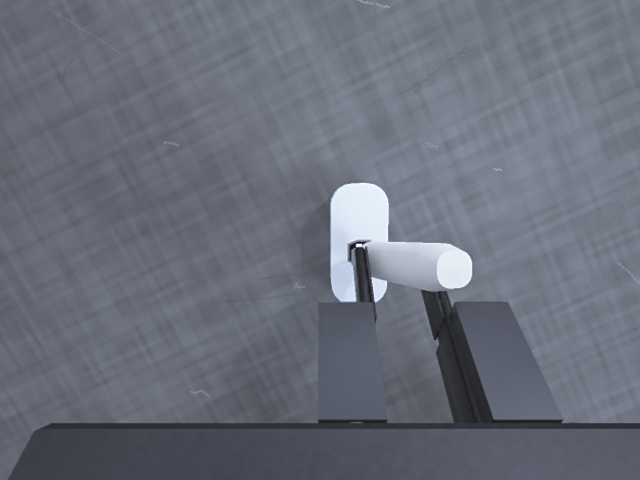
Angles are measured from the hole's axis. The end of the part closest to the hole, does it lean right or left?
It leans left.

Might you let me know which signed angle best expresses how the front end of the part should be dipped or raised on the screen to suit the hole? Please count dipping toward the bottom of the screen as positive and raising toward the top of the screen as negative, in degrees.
-7°

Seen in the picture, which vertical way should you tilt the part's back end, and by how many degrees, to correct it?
Down, 7°

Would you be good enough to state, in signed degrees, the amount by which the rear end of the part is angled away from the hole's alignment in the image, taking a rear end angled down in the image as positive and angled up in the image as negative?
-7°
